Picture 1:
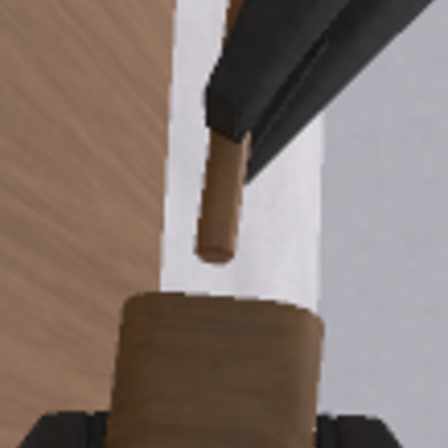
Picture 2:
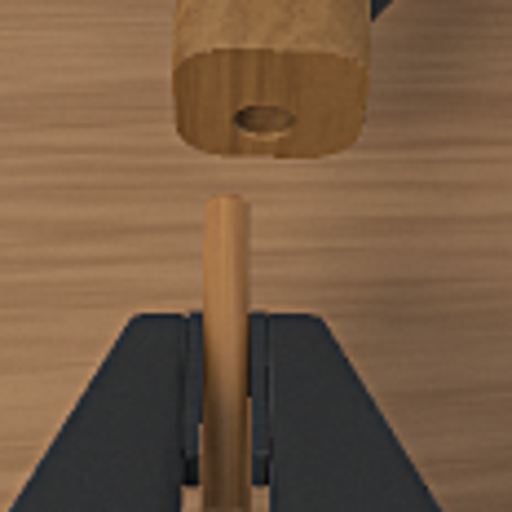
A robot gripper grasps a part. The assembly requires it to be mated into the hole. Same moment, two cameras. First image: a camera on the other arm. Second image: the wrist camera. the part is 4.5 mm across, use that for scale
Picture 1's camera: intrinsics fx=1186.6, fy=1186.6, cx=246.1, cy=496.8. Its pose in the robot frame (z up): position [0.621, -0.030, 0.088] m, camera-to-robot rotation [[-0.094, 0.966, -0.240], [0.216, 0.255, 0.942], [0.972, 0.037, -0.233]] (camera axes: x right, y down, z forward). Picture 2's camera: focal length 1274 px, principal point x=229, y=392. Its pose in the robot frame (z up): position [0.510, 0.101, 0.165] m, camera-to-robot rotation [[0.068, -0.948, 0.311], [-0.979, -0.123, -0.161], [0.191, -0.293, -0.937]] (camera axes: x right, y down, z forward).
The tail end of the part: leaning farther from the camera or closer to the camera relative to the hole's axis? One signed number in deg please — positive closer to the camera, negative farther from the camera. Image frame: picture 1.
2
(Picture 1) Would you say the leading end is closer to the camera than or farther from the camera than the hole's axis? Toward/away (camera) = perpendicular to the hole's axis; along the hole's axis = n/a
Farther
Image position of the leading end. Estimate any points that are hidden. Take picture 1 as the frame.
x=213, y=258
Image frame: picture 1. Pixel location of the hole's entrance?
x=198, y=328
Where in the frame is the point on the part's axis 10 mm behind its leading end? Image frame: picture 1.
x=225, y=172
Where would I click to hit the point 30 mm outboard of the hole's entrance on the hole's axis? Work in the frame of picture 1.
x=228, y=66
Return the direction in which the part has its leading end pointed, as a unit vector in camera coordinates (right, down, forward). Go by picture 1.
[-0.12, 0.98, -0.17]
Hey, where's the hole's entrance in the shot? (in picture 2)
x=264, y=122
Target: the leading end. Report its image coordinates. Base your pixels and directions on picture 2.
x=227, y=202
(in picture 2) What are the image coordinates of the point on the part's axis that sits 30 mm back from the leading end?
x=226, y=498
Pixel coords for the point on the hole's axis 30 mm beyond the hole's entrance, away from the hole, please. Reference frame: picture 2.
x=257, y=405
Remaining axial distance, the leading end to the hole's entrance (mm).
9.3 mm
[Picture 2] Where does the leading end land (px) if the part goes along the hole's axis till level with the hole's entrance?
x=229, y=119
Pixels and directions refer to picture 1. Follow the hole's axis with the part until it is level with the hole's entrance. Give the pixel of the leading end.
x=204, y=340
